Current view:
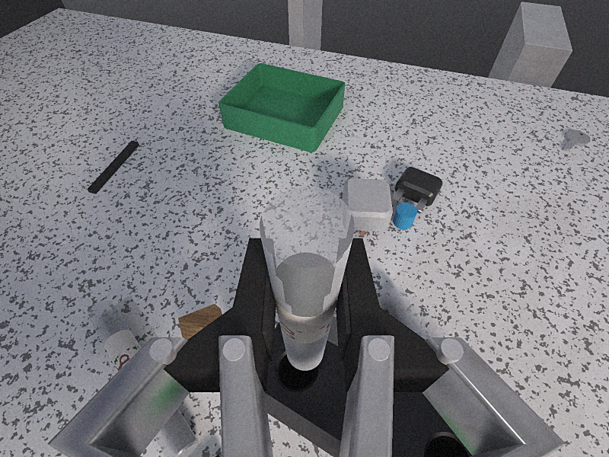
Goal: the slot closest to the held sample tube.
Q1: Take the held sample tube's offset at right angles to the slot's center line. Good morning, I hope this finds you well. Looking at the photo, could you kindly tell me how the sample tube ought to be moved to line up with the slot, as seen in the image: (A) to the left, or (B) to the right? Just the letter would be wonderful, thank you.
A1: A
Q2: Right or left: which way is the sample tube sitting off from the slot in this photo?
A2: right
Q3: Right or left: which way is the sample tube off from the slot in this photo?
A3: It's off to the right.
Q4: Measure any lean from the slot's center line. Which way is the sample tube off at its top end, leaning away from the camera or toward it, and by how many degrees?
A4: Toward the camera, 7°
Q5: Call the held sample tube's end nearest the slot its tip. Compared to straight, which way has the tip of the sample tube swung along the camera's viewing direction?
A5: Away from the camera
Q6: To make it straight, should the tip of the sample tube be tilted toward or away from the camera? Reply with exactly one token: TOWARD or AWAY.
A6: TOWARD
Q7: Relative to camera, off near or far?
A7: Far
